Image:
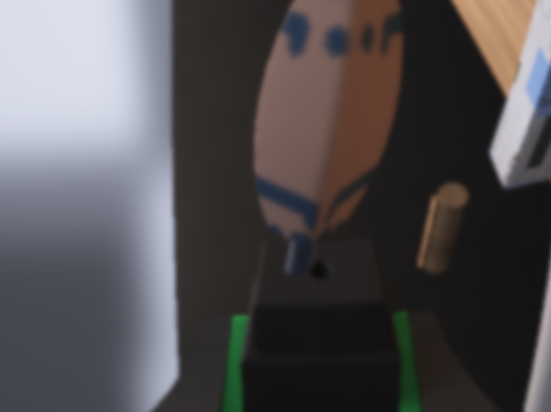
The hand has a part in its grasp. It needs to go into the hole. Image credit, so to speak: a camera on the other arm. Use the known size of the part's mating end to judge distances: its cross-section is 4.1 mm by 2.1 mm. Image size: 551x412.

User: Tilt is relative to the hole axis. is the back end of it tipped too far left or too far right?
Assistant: right

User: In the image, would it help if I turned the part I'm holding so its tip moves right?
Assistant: Yes

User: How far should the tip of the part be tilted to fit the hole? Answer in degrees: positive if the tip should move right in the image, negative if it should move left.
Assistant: +10°

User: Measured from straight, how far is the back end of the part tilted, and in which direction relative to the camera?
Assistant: 8°, toward the camera

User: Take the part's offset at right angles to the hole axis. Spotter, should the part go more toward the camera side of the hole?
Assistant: No

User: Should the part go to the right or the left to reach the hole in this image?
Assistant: The right

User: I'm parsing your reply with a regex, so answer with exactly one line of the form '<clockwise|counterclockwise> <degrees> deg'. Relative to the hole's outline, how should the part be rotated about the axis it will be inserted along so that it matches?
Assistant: counterclockwise 31 deg

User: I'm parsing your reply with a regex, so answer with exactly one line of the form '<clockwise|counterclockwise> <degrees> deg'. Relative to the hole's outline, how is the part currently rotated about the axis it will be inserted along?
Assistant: clockwise 31 deg

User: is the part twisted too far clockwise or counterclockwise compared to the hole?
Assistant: clockwise
